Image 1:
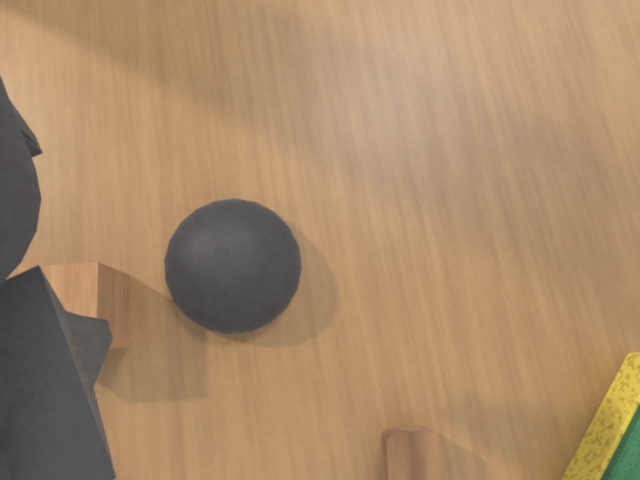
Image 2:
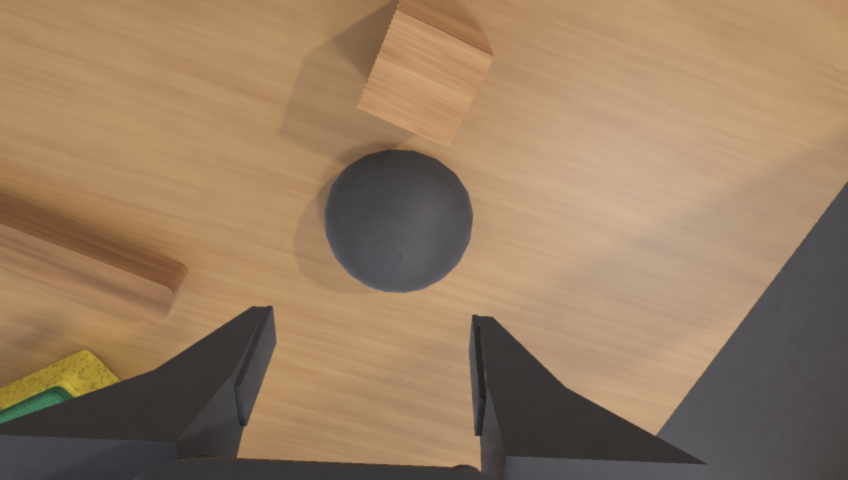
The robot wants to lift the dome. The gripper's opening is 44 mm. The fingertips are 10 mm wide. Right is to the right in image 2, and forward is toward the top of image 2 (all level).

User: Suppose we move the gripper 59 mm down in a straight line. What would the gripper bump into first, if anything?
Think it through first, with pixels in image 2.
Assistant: Path of the gripper's tip: (372, 328) to (390, 209)
Height above the table: 103 mm to 45 mm
Nothing is in the way.
Answer: Nothing
